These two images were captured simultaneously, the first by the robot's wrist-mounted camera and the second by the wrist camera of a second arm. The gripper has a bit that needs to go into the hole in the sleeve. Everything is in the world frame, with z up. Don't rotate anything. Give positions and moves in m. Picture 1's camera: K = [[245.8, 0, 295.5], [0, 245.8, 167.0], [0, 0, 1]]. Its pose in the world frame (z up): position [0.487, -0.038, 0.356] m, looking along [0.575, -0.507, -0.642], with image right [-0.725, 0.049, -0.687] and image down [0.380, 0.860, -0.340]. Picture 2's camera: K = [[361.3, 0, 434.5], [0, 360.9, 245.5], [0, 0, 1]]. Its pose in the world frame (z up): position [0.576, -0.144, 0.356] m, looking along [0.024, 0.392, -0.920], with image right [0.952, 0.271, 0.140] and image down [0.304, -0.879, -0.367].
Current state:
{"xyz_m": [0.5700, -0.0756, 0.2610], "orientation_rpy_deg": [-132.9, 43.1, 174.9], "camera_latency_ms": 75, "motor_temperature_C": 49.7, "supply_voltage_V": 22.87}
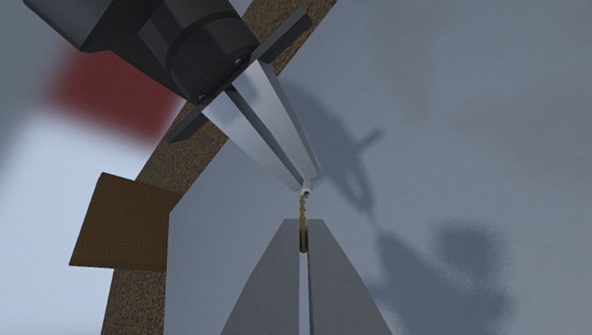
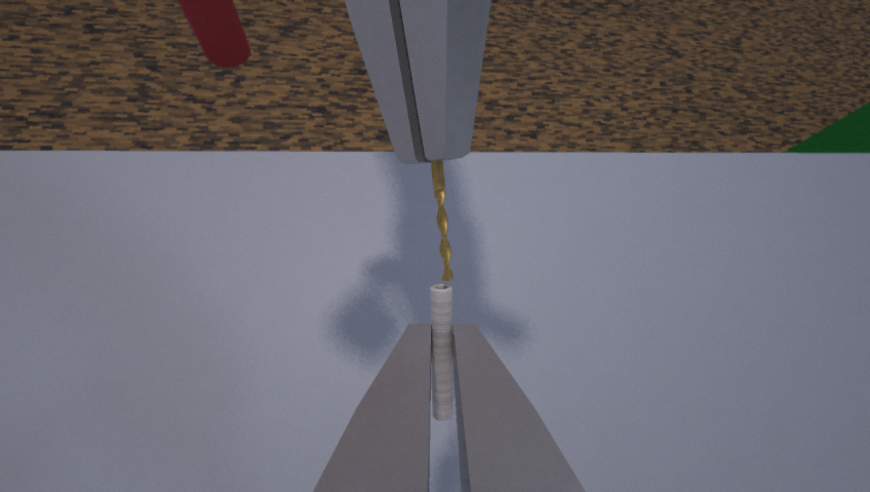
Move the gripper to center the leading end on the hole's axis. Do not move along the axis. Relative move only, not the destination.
[-0.0022, 0.0003, -0.0017]

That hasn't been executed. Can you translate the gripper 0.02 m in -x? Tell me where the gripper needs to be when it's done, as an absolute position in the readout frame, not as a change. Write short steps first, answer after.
Now at [0.5700, -0.0756, 0.2610]
Move by [-0.0200, 0.0000, 0.0000]
x: 0.5700 - 0.0200 = 0.5500
y: -0.0756 + 0.0000 = -0.0756
z: 0.2610 + 0.0000 = 0.2610
=> [0.5500, -0.0756, 0.2610]
